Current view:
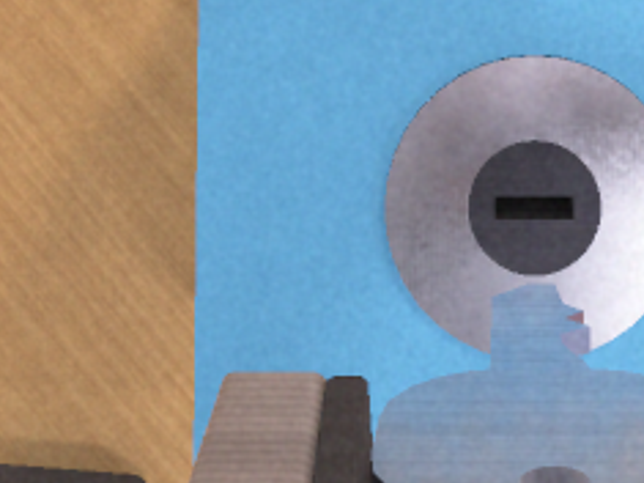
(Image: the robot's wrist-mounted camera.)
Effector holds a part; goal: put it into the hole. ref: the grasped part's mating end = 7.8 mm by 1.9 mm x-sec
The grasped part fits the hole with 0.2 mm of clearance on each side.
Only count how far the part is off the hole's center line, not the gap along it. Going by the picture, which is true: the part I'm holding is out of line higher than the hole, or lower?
higher
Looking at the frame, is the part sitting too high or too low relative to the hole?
Too high
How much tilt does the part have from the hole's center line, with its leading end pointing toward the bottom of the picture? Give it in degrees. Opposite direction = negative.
0
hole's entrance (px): (534, 208)
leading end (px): (540, 296)
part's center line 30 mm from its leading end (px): (551, 456)
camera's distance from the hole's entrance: 15.3 cm
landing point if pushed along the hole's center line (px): (534, 200)
